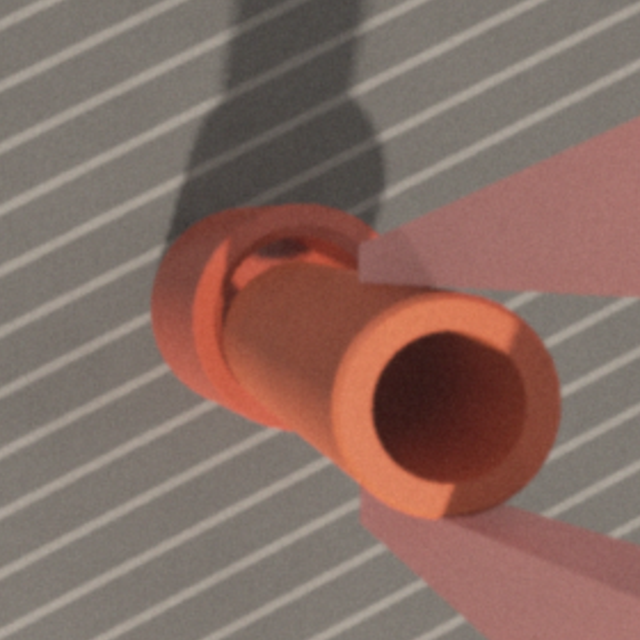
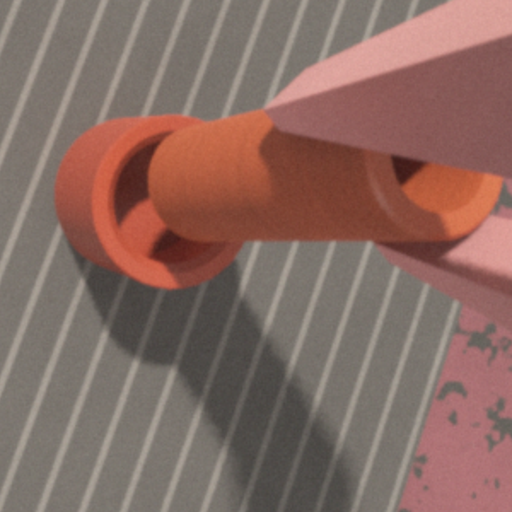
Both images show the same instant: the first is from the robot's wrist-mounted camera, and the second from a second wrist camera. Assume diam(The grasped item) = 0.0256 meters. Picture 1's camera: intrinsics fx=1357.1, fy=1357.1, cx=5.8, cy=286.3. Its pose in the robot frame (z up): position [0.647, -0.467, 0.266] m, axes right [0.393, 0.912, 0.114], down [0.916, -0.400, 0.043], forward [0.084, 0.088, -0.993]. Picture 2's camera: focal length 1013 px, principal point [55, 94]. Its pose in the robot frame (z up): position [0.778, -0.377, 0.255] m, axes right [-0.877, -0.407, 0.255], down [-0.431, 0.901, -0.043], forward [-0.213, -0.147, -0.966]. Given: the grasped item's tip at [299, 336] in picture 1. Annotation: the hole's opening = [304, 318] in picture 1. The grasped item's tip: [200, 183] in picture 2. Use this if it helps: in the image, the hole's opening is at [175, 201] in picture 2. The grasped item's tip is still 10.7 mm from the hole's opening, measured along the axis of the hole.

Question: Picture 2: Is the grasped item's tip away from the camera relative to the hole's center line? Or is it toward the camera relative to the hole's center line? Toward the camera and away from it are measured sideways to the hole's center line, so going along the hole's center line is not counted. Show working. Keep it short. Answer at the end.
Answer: Picture 2: tip at [200, 183], hole at [175, 201]
Picture 1: tip at [299, 336], hole at [304, 318]
Let g be the gap along the axis, d the offset away from picture 2's camera, and s the offset downward in picture 2
s ≈ -5.0 mm
In picture 2 it looks 4.9 mm out along the axis: 0.37 g + 0.93 d + 0.03 s = 4.9
In picture 1 it looks -0.2 mm out along the axis: 0.33 g - 0.74 d + 0.59 s = -0.2
Solving: g = 10.8 mm, d = 1.1 mm
=> away
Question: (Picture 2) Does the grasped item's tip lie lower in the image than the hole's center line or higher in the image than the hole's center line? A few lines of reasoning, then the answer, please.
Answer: Tip at [200, 183], hole at [175, 201]
Gap along the axis ≈ 10.7 mm
Pushed straight in, it lands at [182, 181]
Its miss has a component of 21.4 px up in the image
Scale that way ≈ 4.32 px/mm
Offset = 21.4 / 4.32 = 5.0 mm
=> higher
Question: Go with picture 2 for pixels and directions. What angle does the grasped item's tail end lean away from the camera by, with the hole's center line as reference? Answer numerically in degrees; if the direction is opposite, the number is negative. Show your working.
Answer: If it were straight, the grasped item would be seen about 23° from end-on
It's seen about 27° from end-on
Its tail end leans 27 - 23 = 4° away from the camera, so its tip points toward the camera
=> 4
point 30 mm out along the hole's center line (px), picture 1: [369, 331]
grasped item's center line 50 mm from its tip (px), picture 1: [380, 374]
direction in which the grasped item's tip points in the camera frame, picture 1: [0.00, -0.06, 1.00]
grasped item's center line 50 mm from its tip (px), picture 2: [331, 167]
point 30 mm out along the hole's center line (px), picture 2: [230, 210]
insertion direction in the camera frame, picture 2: [-0.26, 0.04, 0.97]
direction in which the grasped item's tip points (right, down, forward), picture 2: [-0.32, 0.14, 0.94]
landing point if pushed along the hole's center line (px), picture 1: [279, 331]
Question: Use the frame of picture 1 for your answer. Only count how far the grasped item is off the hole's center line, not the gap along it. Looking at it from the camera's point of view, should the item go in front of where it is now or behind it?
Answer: behind
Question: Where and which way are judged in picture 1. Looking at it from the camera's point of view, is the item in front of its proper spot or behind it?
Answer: front
